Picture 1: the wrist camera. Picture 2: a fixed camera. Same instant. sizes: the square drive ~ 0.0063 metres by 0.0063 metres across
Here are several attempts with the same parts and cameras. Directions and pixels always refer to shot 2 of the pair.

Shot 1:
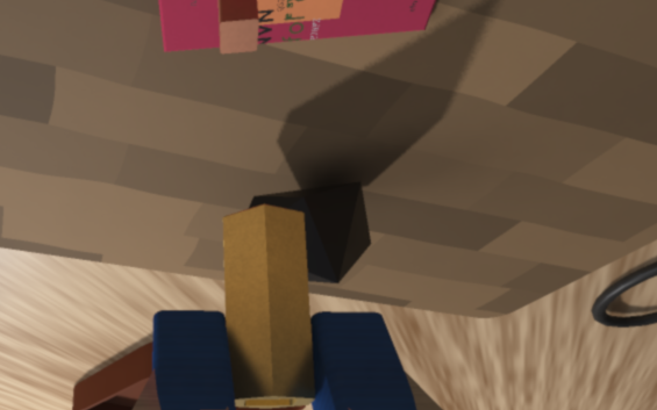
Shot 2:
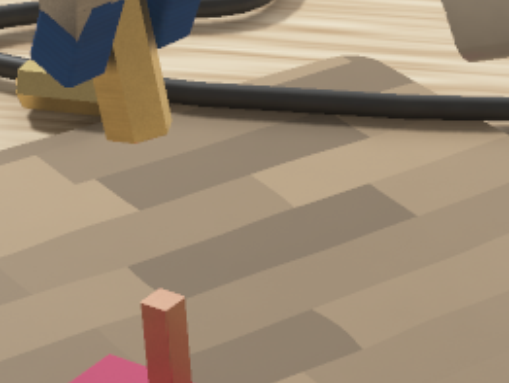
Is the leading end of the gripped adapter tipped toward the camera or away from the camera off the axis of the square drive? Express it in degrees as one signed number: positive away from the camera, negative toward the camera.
-6.1

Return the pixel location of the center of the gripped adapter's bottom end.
(140, 131)

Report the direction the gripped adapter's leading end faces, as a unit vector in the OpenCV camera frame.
[0.08, 0.87, 0.49]

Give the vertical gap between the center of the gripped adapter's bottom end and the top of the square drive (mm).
37.0 mm

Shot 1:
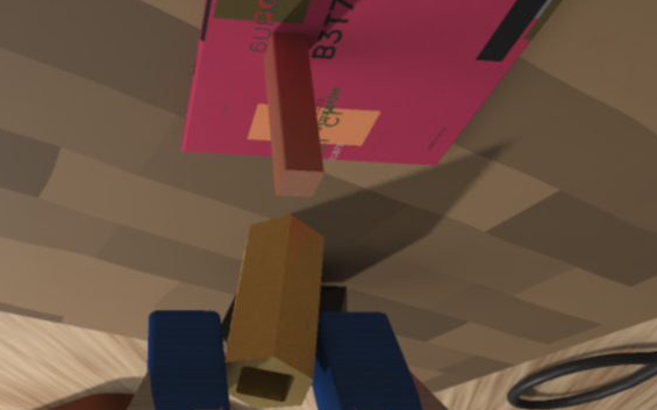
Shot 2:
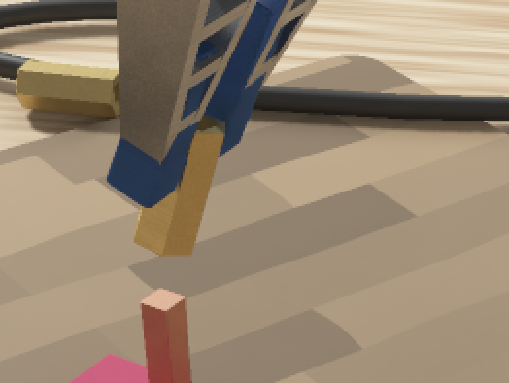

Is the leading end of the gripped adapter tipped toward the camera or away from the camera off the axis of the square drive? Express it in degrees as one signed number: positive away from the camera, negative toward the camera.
-2.5

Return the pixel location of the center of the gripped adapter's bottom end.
(163, 242)

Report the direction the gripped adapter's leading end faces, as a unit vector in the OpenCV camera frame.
[-0.34, 0.84, 0.43]

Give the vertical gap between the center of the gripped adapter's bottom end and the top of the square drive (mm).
10.9 mm

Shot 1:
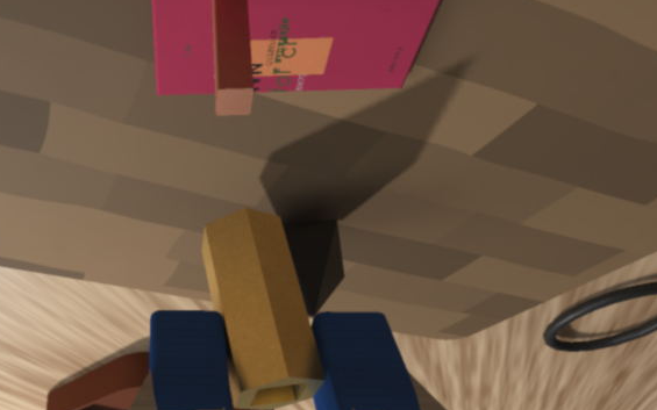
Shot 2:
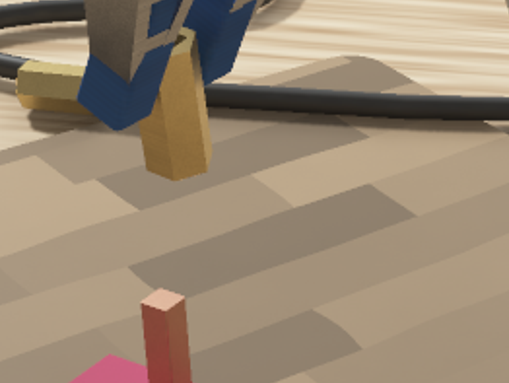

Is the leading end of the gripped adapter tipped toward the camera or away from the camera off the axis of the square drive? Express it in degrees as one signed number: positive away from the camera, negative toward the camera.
8.3

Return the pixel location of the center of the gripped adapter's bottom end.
(180, 162)

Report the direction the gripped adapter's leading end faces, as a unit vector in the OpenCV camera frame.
[-0.03, 0.73, 0.68]

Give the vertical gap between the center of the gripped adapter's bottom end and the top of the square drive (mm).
31.4 mm

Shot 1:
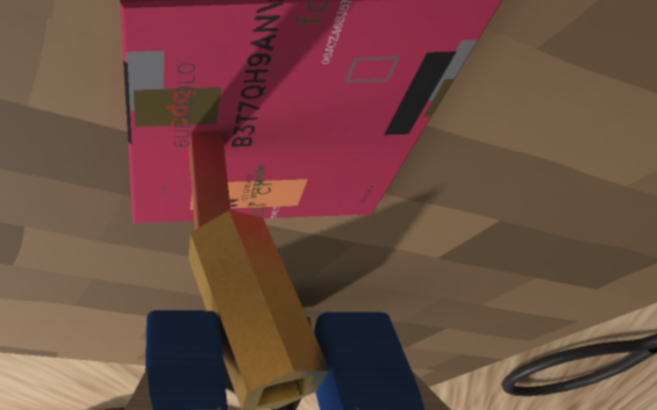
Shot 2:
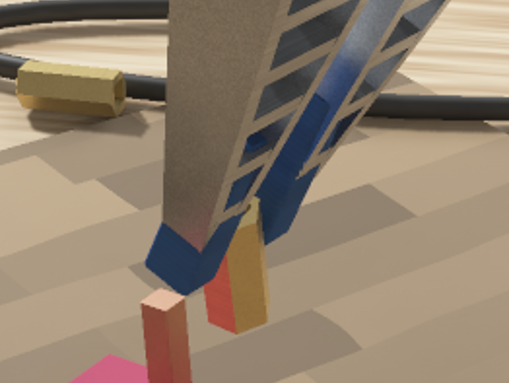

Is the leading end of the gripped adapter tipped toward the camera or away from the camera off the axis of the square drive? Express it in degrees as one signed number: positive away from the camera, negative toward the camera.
13.3

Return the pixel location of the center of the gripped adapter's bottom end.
(239, 311)

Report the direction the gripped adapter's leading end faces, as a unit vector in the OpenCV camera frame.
[-0.06, 0.68, 0.73]

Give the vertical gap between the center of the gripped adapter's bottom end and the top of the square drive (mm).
2.3 mm

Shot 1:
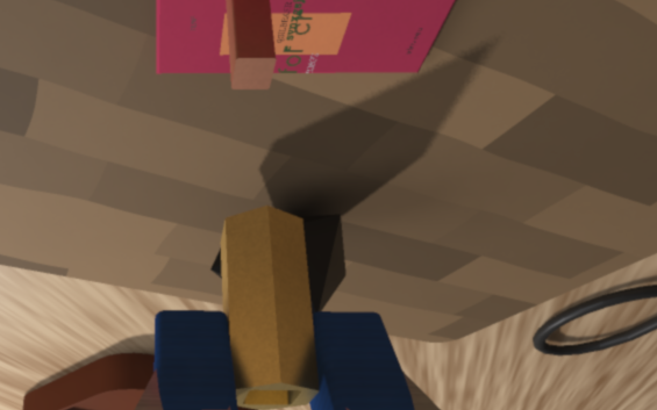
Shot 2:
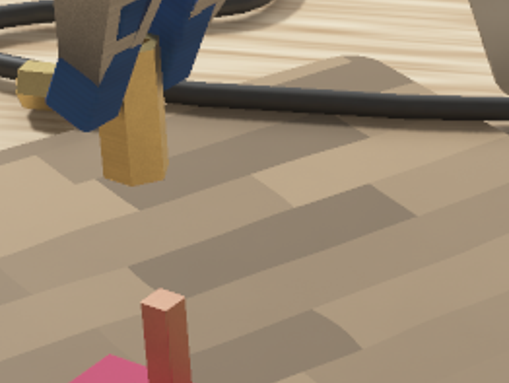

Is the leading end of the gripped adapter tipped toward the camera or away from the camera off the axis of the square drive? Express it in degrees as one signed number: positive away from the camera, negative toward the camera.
-0.6

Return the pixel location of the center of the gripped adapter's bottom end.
(136, 172)

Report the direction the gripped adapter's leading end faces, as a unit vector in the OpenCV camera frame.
[-0.06, 0.84, 0.55]

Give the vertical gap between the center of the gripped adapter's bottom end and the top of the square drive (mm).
27.0 mm

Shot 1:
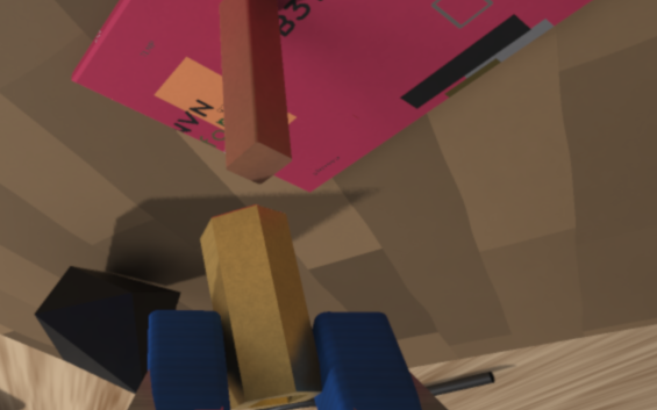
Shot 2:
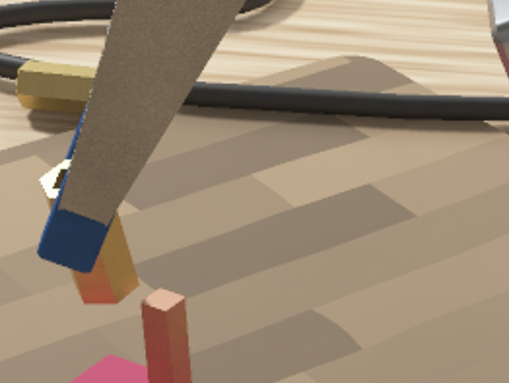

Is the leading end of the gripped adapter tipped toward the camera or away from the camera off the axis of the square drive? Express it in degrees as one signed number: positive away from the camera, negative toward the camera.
8.0

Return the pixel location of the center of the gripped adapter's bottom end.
(107, 286)

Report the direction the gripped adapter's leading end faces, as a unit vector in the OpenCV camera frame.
[0.05, 0.72, 0.69]

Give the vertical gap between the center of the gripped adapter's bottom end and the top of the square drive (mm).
2.5 mm
